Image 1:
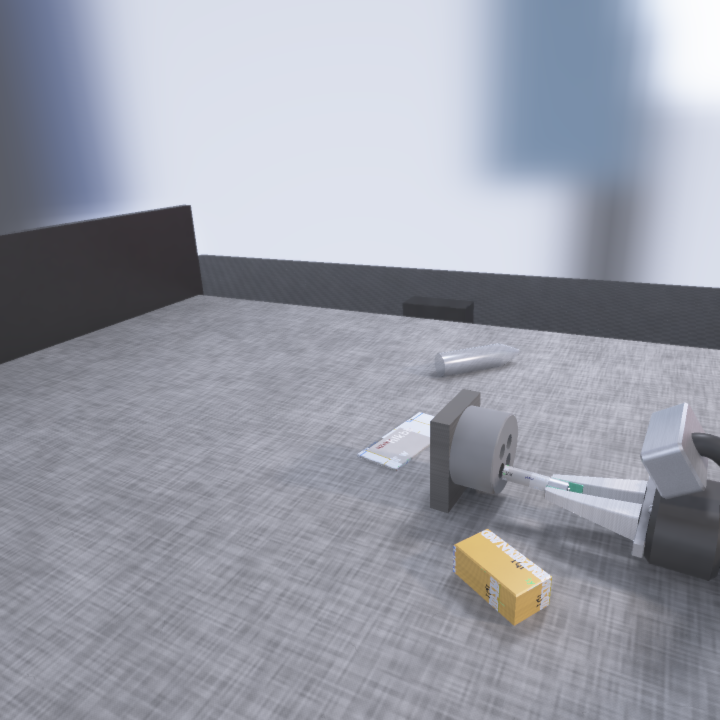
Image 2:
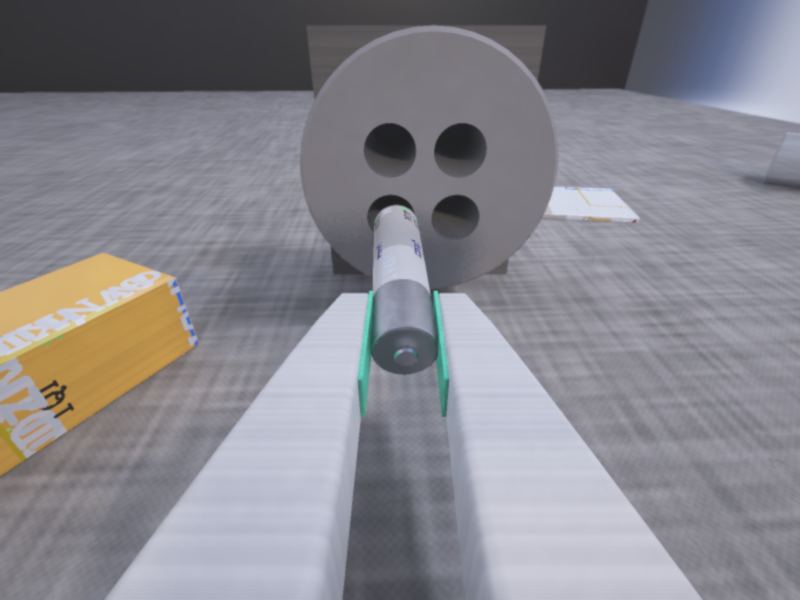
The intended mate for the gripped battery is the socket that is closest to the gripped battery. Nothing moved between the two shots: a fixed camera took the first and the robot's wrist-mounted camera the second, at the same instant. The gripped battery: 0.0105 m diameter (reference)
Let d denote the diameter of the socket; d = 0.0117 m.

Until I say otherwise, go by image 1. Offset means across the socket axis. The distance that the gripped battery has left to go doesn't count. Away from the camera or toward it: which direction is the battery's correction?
Toward the camera.
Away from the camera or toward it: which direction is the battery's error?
Away from the camera.
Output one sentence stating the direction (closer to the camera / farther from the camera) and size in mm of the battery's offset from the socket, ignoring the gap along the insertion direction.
The battery is 2 mm farther from the camera.
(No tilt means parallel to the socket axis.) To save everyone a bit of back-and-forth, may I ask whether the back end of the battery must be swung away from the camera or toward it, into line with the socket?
Toward
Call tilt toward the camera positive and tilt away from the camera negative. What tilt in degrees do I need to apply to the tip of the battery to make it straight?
-4.3°
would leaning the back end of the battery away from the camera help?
no
